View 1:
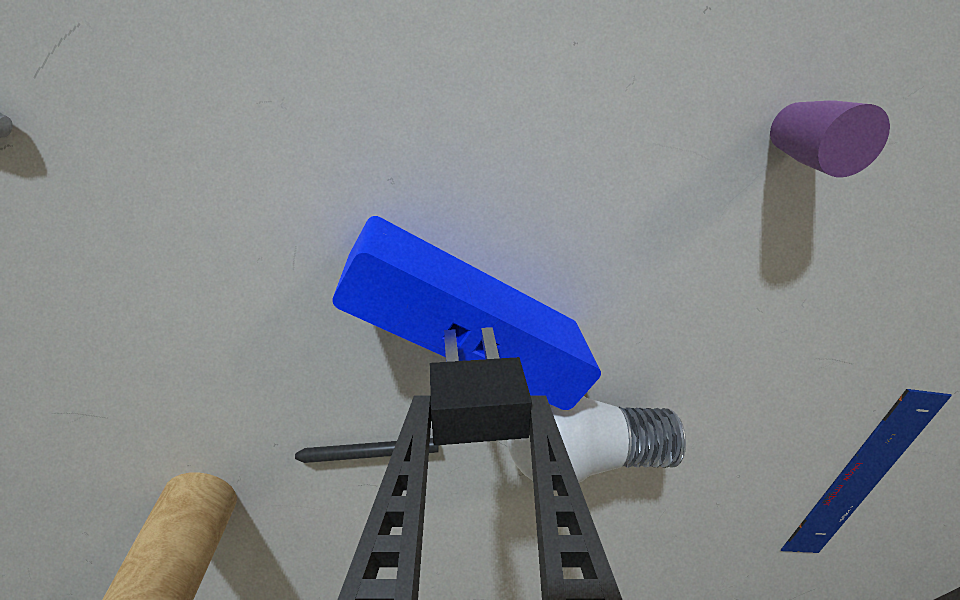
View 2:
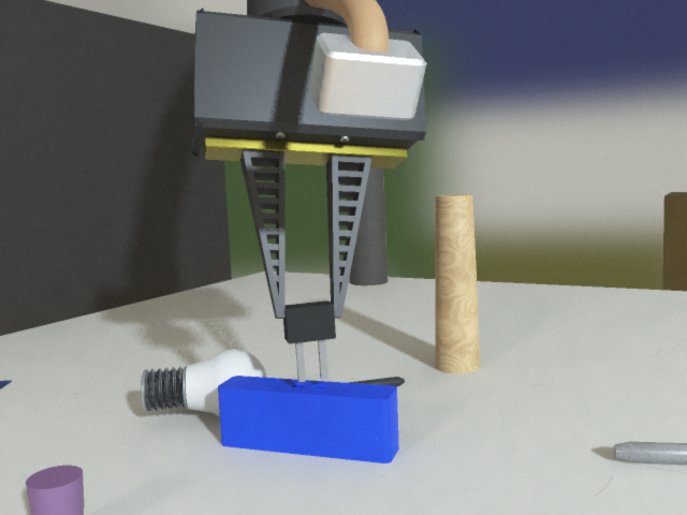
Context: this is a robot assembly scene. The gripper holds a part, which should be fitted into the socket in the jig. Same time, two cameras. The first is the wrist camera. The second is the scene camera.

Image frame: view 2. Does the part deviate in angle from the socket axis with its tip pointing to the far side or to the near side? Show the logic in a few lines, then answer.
If it were straight, the part would be seen about 72° from end-on
It's seen about 74° from end-on
Its tail end leans 74 - 72 = 2° to the far side, so its tip points to the near side
So: Near side
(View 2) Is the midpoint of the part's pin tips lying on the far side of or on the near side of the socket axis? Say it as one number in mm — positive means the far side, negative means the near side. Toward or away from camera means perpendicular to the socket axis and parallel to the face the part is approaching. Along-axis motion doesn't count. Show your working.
View 2: tip at x=313, y=379, socket at x=308, y=386
View 1: tip at x=468, y=333, socket at x=471, y=341
Let g be the gap along the axis, d the offset away from view 2's camera, and s the offset to the right in view 2
s ≈ 2.7 mm
In view 2 it looks 3.3 mm out along the axis: 0.95 g + 0.31 d = 3.3
In view 1 it looks -2.8 mm out along the axis: 0.56 g + 0.8 d - 0.22 s = -2.8
Solving: g = 5.7 mm, d = -6.7 mm
So: -6.7
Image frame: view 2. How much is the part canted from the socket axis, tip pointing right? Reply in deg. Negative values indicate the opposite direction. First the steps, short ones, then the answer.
Tip at x=313, y=379
30 mm back along its center line: x=309, y=323
If it were straight, that would be at x=310, y=323
The difference has a component of 1.4 px left
At about 1.92 px/mm, that's 1.4 / 1.92 = 0.7 mm
Its tail end leans asin(0.7 / 30) = 1° that way, so its tip points right
So: 1
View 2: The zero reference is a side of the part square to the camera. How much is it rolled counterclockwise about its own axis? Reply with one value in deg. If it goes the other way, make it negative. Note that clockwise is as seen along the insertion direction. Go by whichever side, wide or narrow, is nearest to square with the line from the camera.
10
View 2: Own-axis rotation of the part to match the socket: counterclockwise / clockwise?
Clockwise
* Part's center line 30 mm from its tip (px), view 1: x=477, y=397
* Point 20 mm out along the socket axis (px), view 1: x=476, y=378
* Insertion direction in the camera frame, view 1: [-0.09, -0.48, 0.87]
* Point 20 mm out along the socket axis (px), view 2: x=306, y=349
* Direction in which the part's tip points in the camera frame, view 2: [0.07, 0.99, 0.09]
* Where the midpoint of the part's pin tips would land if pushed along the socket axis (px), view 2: x=313, y=389
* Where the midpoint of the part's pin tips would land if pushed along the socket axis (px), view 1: x=467, y=323
